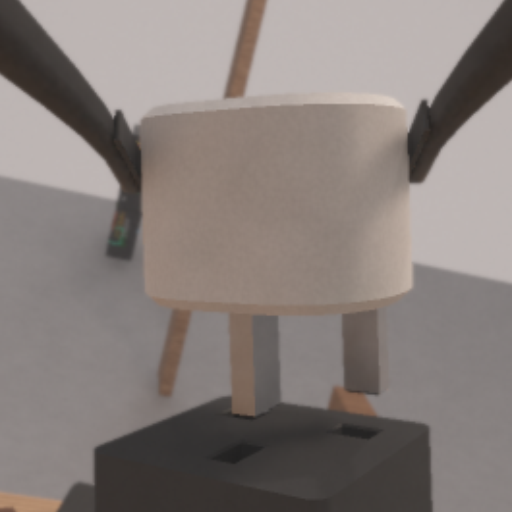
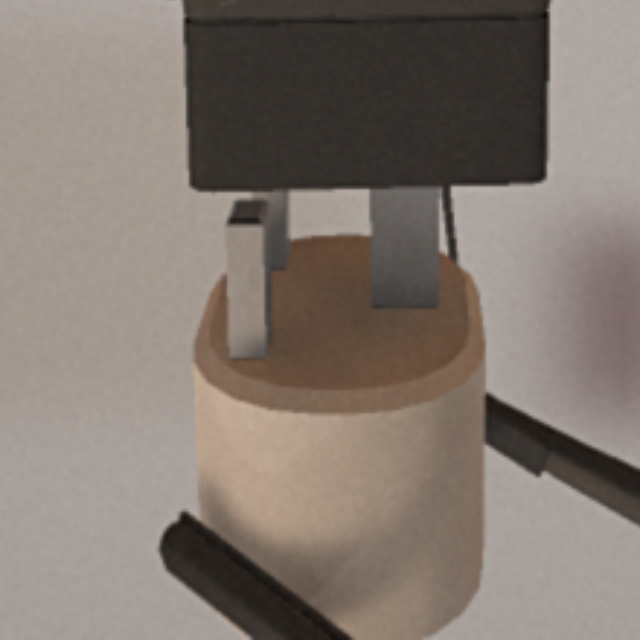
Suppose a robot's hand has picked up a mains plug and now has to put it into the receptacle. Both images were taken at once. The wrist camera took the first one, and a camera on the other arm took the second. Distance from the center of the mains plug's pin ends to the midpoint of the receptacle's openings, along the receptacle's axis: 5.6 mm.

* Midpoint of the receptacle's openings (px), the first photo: [265, 437]
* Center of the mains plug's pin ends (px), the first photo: [280, 398]
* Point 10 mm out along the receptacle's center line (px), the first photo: [263, 374]
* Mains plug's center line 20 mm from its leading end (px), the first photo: [276, 275]
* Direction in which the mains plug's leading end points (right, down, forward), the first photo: [0.03, 1.00, -0.02]
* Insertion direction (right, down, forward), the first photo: [0.03, 1.00, -0.02]
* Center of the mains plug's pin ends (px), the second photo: [340, 172]
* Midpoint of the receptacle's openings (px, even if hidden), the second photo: [362, 122]
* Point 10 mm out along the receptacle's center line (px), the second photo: [363, 202]
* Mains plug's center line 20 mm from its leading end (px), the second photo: [342, 331]
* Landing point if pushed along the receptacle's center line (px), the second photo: [339, 126]
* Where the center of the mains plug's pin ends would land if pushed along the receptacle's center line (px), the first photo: [281, 434]

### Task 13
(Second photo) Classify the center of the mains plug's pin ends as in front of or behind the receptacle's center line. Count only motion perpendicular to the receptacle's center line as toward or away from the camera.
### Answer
In front

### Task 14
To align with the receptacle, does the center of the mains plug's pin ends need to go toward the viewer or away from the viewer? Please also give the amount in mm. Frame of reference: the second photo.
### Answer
Away, 1.5 mm

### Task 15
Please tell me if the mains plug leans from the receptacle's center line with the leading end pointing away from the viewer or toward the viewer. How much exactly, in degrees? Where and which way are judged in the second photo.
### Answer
0.0°

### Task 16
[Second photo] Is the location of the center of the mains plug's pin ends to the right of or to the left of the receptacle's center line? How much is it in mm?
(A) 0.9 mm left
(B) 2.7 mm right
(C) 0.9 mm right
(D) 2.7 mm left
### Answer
D

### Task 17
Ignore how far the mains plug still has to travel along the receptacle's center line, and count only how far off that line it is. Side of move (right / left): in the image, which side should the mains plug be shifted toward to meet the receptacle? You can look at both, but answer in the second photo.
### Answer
Right

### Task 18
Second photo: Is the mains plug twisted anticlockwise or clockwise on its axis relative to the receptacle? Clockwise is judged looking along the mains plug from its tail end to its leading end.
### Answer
Anticlockwise

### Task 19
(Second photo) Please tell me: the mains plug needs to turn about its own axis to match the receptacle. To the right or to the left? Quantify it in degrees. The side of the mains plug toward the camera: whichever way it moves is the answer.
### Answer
Right, 4.1°
